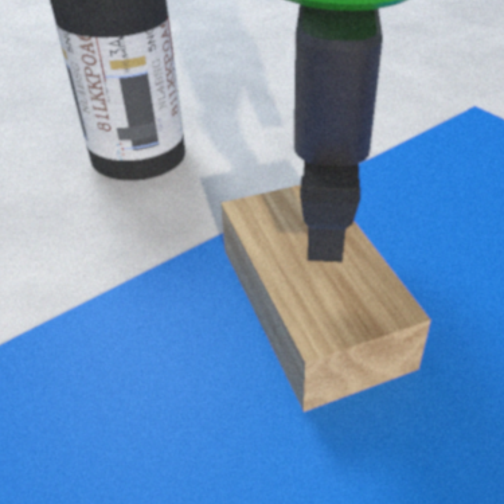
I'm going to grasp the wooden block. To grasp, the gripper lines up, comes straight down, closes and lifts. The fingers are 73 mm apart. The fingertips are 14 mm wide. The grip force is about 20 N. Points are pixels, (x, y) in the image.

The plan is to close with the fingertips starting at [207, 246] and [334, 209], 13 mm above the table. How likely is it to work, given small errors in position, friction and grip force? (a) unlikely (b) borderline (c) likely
c
